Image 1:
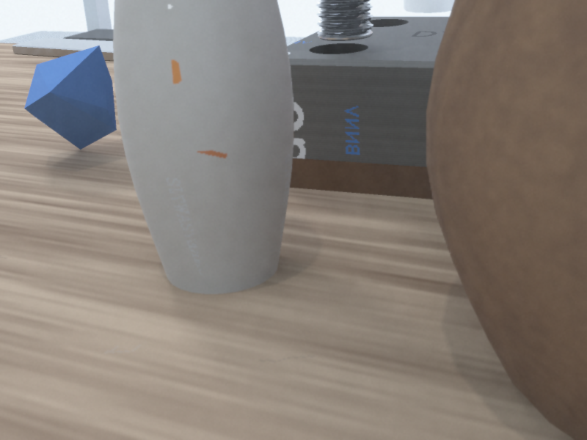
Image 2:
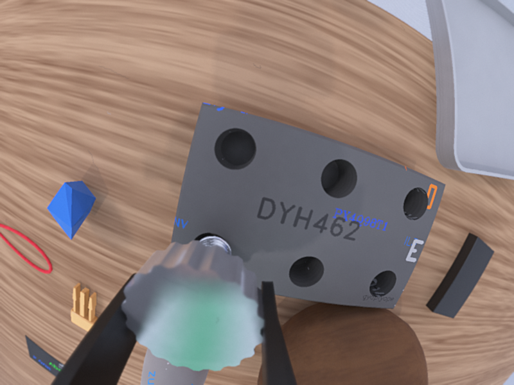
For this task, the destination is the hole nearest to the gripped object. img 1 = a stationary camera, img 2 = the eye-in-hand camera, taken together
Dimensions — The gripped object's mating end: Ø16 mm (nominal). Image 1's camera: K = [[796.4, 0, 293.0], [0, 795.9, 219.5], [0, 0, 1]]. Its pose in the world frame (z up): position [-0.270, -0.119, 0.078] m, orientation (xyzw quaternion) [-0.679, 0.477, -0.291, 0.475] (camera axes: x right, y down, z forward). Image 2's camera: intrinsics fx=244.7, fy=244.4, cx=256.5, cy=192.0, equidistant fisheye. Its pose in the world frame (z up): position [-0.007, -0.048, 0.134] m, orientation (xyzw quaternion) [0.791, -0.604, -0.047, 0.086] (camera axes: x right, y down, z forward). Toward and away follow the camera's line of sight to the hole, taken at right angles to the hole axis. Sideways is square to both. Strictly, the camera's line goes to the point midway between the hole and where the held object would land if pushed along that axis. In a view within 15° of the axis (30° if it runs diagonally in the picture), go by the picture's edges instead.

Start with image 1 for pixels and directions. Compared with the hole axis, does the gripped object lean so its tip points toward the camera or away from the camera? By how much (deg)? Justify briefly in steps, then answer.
If it were straight, the gripped object would be seen about 81° from end-on
It's seen about 81° from end-on
Its rear end leans 81 - 81 = 0°
So: 0 degrees

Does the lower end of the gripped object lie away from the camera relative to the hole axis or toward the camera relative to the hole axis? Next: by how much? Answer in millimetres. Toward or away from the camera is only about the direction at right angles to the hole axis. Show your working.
Image 1: tip at (345, 36), hole at (338, 48)
Image 2: tip at (213, 252), hole at (210, 250)
Let g be the gap along the axis, d the offset away from image 1's camera, and s the offset to the right in image 1
s ≈ 2.0 mm
In image 1 it looks 3.2 mm out along the axis: 0.98 g + 0.18 d = 3.2
In image 2 it looks 0.3 mm out along the axis: 0.44 g - 0.81 d - 0.38 s = 0.3
Solving: g = 3.2 mm, d = 0.4 mm
So: away, 0.4 mm

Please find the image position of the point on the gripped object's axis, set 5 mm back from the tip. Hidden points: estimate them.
(344, 18)

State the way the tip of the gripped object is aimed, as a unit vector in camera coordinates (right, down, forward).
[0.06, 0.93, 0.37]

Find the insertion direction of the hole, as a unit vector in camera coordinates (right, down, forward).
[0.06, 0.92, 0.38]

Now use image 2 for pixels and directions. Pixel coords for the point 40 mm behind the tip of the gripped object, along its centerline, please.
(194, 310)

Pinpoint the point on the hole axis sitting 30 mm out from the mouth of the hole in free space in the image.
(196, 287)

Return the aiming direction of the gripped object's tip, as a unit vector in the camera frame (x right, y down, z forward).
[-0.03, -0.19, 0.98]

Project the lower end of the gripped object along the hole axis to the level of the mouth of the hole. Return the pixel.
(214, 249)

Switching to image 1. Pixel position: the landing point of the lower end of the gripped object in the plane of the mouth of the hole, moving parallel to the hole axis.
(345, 47)
